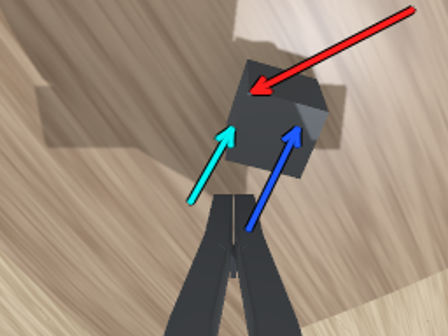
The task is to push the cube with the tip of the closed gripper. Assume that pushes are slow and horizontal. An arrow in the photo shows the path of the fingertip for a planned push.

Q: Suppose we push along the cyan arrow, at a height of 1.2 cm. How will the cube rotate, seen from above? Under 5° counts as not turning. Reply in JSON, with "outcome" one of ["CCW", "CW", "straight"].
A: {"outcome": "CW"}
